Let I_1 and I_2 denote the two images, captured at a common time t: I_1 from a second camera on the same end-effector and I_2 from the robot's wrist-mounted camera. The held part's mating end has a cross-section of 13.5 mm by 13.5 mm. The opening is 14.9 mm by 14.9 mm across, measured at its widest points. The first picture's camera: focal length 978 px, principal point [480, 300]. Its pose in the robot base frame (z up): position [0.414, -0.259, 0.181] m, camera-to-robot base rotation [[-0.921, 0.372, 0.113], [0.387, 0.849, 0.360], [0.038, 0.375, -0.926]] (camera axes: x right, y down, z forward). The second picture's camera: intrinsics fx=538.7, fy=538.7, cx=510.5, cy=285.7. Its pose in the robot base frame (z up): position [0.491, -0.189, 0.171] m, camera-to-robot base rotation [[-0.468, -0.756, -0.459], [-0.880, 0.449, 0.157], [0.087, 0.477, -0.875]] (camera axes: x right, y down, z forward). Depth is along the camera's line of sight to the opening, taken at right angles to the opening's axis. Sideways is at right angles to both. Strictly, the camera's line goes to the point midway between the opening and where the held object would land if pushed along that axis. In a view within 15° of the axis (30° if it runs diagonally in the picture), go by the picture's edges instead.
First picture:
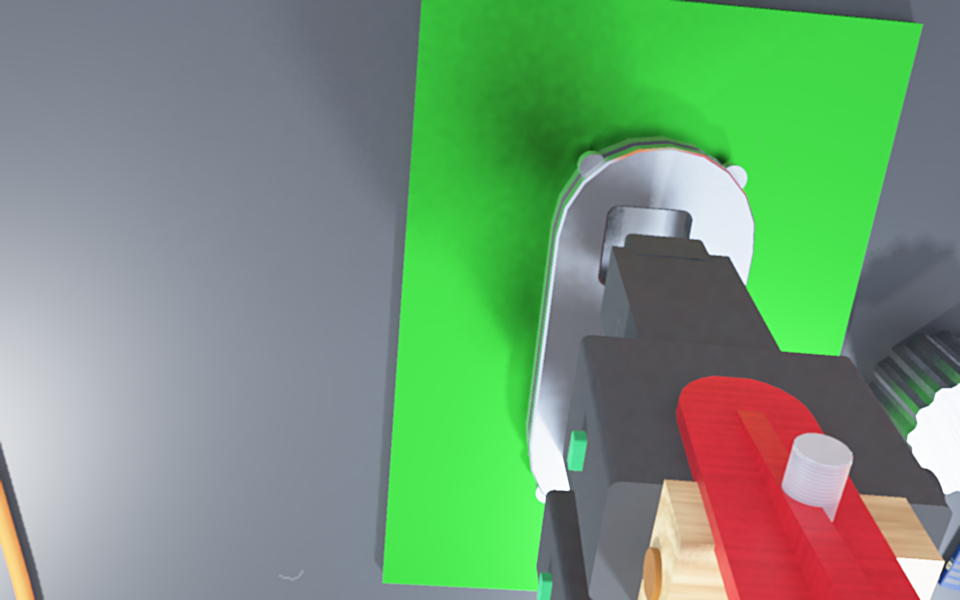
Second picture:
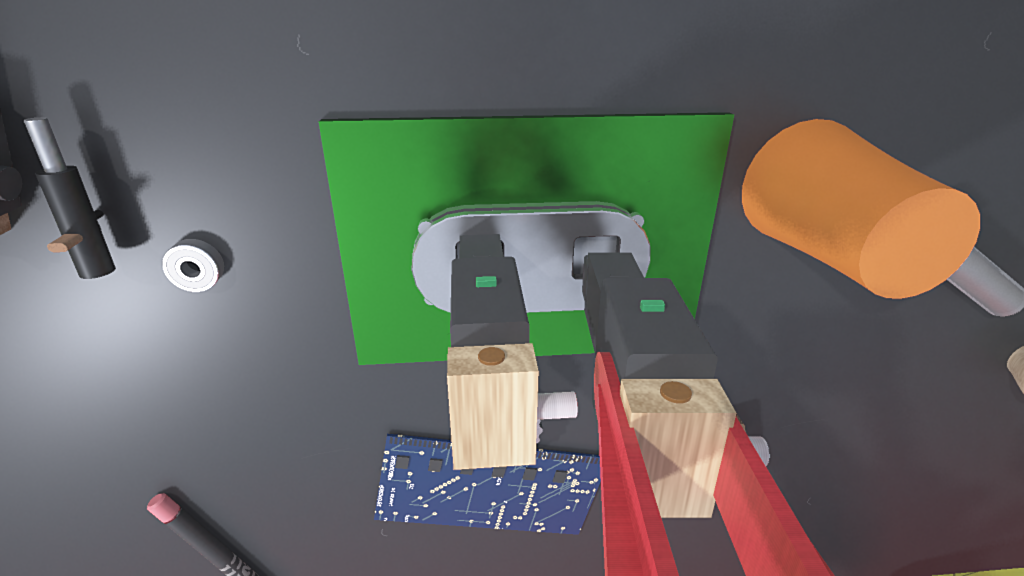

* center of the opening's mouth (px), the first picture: [644, 248]
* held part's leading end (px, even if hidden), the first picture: [657, 270]
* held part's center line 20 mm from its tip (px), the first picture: [678, 325]
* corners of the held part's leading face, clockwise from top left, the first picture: [627, 233], [701, 239], [687, 306], [615, 300]
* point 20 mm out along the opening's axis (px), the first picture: [668, 288]
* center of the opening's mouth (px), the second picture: [595, 257]
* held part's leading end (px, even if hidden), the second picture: [604, 273]
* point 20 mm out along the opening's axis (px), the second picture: [611, 286]
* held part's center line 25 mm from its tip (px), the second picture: [618, 313]
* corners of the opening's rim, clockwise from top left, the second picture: [575, 238], [620, 236], [615, 276], [572, 278]
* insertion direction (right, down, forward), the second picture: [-0.09, -0.48, 0.87]
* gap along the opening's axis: 11.4 mm
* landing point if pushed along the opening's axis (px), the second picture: [596, 257]
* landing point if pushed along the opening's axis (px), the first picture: [644, 248]

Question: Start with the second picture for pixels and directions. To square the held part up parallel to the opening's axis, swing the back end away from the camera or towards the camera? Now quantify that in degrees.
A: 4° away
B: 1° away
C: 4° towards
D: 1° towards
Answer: A

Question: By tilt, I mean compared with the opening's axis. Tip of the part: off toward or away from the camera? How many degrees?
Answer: Away, 4°

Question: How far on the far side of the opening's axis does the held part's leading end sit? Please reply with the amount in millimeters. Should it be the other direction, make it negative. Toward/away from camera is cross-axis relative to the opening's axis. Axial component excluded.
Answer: 0.0

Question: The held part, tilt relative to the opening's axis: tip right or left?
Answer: right

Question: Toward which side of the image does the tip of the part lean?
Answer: Right

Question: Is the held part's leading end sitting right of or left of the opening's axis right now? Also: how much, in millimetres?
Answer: 0.0 mm

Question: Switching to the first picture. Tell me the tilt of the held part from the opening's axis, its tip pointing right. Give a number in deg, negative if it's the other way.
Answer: +4

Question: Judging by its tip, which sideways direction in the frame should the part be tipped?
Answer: Left
